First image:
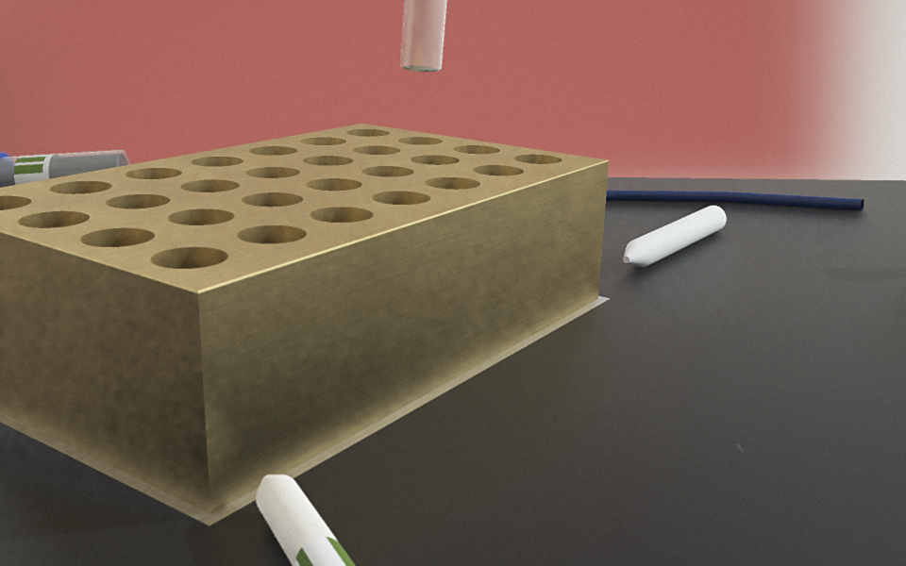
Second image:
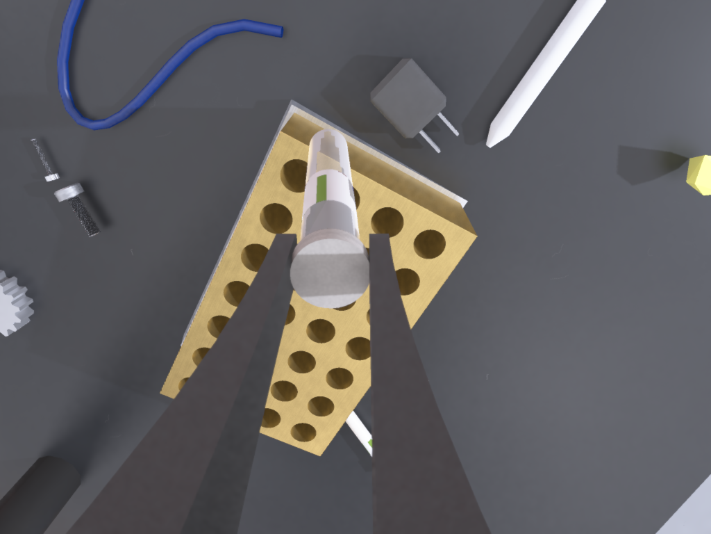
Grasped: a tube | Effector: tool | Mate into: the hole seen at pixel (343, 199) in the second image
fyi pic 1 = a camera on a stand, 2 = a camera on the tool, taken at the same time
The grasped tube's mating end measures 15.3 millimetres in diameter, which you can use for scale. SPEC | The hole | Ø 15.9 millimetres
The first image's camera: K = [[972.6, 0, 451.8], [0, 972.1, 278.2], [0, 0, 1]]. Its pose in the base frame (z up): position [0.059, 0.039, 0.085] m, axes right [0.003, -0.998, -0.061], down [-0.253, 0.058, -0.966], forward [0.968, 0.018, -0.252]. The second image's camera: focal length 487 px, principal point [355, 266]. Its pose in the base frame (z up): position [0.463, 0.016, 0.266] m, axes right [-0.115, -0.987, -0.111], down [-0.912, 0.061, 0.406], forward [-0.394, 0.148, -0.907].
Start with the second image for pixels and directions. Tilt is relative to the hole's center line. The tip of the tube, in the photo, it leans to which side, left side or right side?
left

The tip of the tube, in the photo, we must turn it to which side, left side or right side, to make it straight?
right

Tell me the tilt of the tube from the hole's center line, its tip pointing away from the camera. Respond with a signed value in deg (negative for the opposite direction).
-2

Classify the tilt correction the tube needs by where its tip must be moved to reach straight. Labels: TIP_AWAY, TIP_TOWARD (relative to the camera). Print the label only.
TIP_AWAY

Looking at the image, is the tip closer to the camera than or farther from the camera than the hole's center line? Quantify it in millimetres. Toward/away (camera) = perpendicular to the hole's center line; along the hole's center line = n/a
Closer, 28 mm
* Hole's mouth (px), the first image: [420, 140]
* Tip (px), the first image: [420, 68]
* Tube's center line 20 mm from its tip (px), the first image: [424, 13]
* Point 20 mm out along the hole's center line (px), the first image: [421, 83]
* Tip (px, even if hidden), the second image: [328, 147]
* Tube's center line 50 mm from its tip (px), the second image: [329, 193]
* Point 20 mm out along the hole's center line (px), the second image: [341, 215]
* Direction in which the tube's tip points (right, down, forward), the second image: [-0.05, -0.50, 0.86]
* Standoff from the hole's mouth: 22 mm
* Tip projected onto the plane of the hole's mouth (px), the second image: [331, 135]
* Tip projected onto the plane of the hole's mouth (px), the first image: [419, 126]
